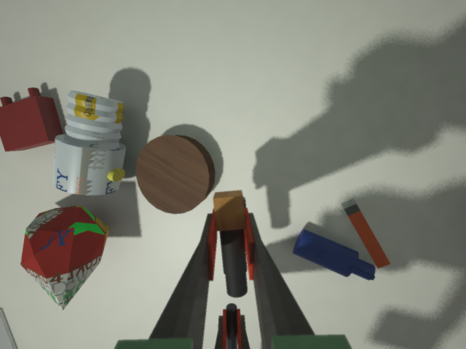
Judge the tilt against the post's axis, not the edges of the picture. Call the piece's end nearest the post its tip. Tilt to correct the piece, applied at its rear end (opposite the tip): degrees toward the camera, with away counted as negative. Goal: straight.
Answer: 6°
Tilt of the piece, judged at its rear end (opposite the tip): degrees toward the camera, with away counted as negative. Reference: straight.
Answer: -6°
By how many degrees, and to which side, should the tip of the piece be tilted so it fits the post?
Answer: 4° to the left
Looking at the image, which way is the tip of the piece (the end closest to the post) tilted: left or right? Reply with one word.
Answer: right
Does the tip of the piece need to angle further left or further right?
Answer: Further left
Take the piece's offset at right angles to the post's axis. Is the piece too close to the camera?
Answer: Yes.
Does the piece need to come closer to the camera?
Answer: No.
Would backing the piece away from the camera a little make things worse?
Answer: No
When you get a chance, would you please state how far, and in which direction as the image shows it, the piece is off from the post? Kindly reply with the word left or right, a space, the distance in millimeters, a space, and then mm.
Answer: right 3.8 mm
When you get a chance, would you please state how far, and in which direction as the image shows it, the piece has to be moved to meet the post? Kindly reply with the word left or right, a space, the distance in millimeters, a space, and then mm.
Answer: left 3.8 mm
